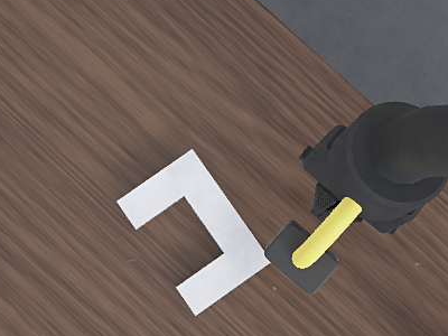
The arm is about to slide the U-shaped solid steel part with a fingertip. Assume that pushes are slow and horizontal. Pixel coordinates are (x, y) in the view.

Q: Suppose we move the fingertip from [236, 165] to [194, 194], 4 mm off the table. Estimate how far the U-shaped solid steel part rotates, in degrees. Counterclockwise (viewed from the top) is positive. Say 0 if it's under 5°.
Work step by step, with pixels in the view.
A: In the view, it goes mostly left.
The center of mass is at [200, 227].
The push's line passes above the center of mass.
Pushing left, above the center of mass, turns it counterclockwise.
Answer: 19
